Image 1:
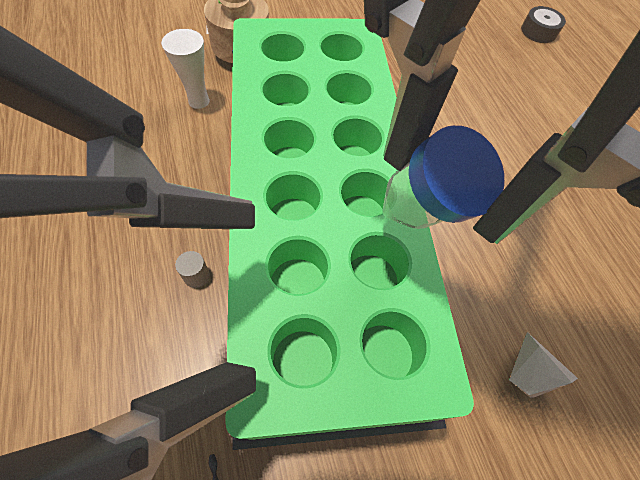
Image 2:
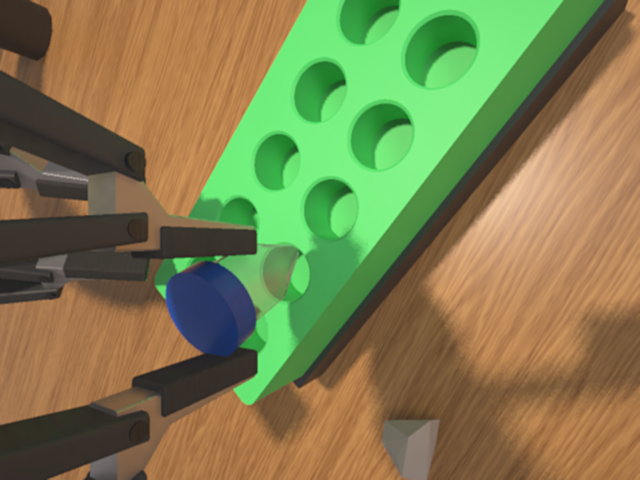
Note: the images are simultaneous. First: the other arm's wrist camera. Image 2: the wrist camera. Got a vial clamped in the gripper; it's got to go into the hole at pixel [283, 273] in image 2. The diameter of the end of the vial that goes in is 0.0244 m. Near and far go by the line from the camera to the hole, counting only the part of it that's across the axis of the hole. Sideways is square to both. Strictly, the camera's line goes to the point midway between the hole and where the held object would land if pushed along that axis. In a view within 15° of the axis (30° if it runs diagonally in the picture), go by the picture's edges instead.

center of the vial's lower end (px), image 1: (388, 211)
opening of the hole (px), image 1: (380, 259)
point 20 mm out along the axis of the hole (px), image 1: (390, 238)
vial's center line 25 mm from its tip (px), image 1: (419, 194)
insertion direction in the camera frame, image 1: [-0.06, 0.47, 0.88]
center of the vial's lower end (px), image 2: (292, 251)
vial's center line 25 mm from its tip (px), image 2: (253, 278)
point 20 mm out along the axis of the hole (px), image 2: (255, 276)
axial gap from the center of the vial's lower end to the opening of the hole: 13.0 mm
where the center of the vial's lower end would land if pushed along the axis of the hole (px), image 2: (309, 250)
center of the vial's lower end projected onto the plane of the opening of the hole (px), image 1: (382, 226)
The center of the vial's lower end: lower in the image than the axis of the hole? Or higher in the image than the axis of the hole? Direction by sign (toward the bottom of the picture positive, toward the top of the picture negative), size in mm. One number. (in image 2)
-9.0
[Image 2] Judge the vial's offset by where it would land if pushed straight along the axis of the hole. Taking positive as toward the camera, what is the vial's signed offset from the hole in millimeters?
+14.4 mm
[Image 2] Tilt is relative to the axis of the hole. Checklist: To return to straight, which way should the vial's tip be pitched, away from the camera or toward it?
The tip should be pitched 4° away from the camera.
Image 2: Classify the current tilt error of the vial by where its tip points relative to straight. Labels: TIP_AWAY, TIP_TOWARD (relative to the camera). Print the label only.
TIP_TOWARD
